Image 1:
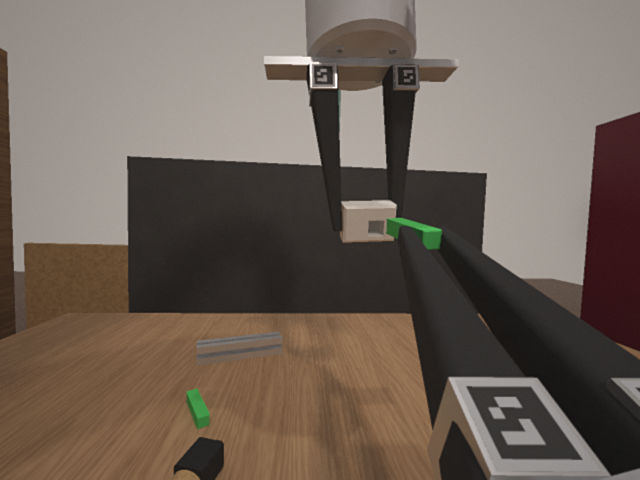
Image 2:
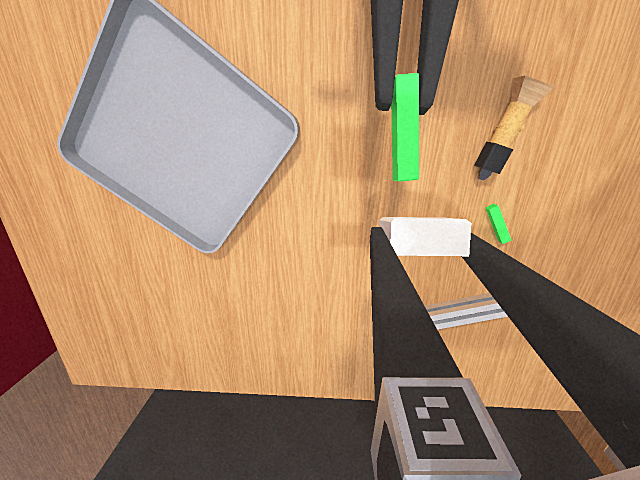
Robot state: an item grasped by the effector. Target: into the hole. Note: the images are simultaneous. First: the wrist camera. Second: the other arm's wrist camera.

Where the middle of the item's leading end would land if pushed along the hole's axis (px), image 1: (384, 218)
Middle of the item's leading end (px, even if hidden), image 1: (393, 225)
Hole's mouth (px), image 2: (410, 217)
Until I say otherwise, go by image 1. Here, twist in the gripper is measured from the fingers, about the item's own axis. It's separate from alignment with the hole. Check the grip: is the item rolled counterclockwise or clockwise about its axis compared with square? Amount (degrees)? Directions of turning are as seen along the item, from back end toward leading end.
Counterclockwise, 1 degree
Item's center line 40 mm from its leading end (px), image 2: (404, 82)
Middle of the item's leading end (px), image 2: (405, 180)
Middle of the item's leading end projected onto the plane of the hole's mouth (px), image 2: (403, 218)
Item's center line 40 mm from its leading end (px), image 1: (429, 239)
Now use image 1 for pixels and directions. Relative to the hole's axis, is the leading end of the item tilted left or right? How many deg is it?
Left, 5 degrees
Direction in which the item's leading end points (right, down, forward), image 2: [0.08, 0.97, 0.24]
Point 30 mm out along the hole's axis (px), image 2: (413, 153)
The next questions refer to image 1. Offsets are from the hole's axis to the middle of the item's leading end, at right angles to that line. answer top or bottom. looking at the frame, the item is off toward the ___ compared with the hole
top
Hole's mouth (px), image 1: (376, 228)
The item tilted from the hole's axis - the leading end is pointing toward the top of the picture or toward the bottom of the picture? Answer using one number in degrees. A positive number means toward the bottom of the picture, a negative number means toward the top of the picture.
7
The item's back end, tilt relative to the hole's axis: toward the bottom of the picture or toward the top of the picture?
Up
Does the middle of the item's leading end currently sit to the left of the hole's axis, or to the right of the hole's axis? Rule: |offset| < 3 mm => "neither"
Right
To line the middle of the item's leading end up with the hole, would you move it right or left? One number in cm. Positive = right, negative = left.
-0.53
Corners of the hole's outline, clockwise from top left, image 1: (368, 221), (384, 220), (383, 235), (367, 236)
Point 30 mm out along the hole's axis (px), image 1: (390, 244)
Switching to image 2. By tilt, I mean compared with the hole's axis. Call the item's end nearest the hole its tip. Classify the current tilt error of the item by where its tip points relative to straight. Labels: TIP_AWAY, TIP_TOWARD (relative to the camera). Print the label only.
TIP_AWAY
